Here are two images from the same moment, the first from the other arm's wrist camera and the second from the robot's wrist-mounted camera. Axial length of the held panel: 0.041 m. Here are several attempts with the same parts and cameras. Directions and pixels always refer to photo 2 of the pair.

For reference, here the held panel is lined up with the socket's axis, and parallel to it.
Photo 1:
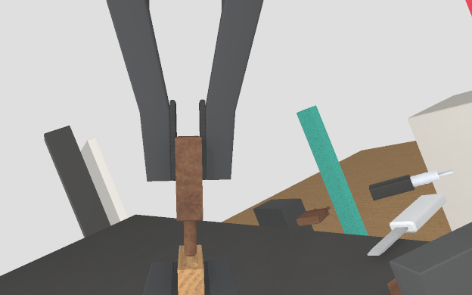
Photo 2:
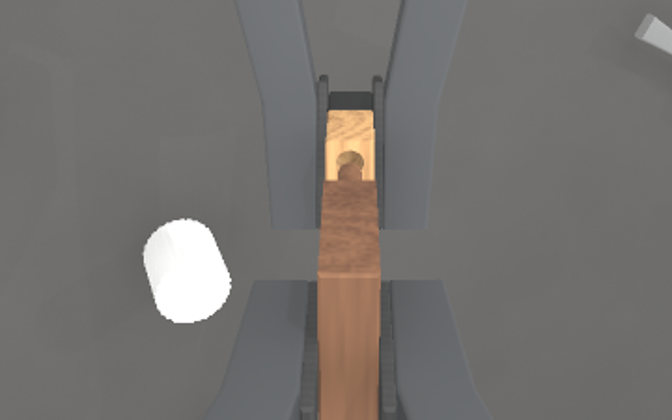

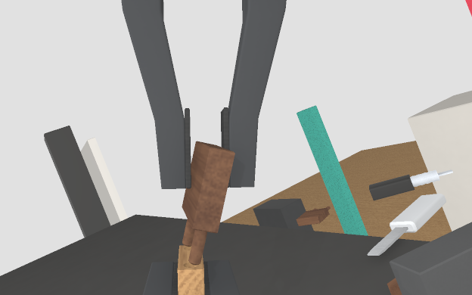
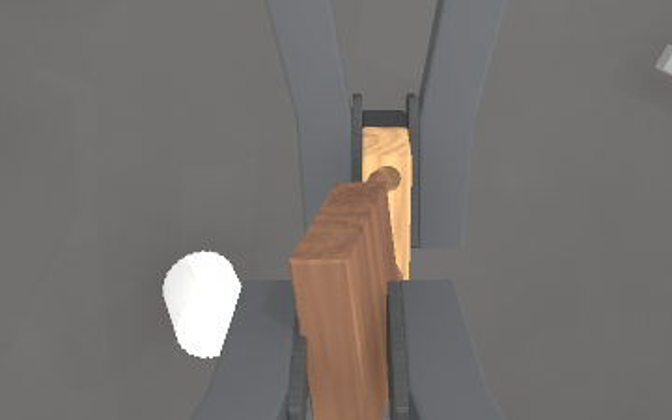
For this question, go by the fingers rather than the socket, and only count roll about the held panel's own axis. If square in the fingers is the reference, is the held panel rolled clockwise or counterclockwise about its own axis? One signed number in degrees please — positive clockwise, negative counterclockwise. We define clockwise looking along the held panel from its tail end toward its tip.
-7.7
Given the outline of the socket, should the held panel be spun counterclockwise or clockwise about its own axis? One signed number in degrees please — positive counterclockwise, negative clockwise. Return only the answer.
-7.8
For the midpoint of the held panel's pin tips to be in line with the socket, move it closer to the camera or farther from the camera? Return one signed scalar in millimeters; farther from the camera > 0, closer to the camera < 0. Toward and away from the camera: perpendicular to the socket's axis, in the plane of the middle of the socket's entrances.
0
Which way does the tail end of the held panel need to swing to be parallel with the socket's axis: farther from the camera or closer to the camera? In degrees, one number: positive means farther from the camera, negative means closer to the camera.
2.0
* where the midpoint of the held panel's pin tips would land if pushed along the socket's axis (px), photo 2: (386, 225)
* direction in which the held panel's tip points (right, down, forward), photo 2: [0.20, -0.22, 0.96]
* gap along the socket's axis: 1 mm

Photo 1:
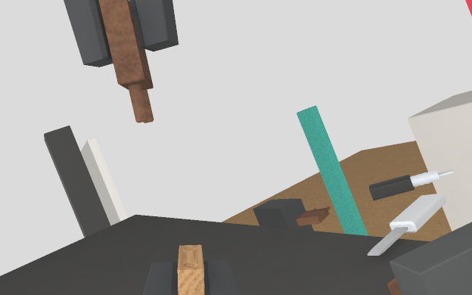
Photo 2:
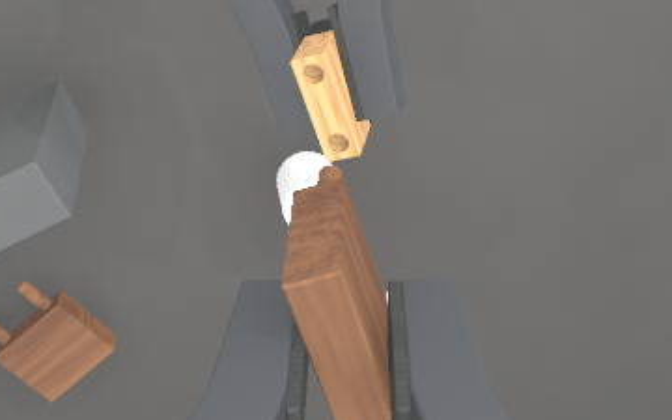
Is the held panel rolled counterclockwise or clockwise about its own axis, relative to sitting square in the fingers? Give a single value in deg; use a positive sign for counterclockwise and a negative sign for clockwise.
17.7
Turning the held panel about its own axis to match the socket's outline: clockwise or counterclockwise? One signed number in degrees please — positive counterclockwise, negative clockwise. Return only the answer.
0.5
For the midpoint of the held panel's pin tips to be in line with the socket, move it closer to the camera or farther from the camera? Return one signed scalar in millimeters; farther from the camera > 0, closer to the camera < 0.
9
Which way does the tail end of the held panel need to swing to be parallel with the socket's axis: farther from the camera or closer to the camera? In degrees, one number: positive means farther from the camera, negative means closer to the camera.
7.6
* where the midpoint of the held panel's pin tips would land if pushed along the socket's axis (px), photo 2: (386, 95)
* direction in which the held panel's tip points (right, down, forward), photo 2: [-0.03, -0.30, 0.95]
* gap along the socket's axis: 50 mm

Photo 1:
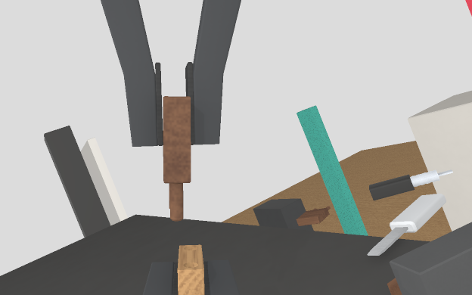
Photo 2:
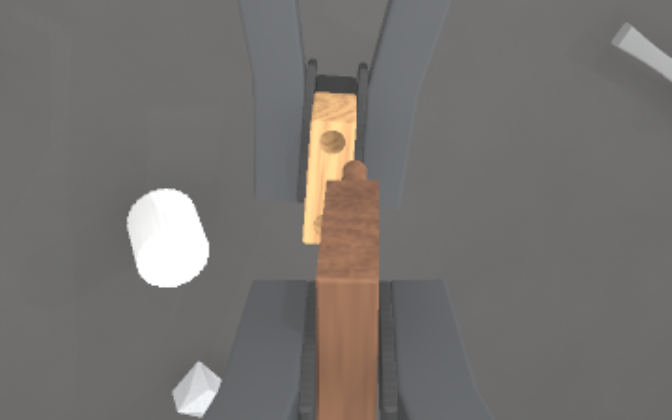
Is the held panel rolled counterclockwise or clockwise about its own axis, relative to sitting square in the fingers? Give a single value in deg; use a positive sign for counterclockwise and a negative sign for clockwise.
0.0
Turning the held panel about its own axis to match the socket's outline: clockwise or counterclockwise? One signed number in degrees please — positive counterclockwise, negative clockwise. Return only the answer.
-3.9
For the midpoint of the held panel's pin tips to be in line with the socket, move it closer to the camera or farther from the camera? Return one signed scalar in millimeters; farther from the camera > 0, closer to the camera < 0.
3
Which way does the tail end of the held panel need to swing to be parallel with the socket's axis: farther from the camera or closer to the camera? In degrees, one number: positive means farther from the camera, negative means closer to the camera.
-1.1
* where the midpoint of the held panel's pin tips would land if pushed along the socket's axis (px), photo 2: (355, 172)
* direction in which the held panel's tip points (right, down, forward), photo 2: [0.00, -0.33, 0.95]
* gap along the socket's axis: 16 mm
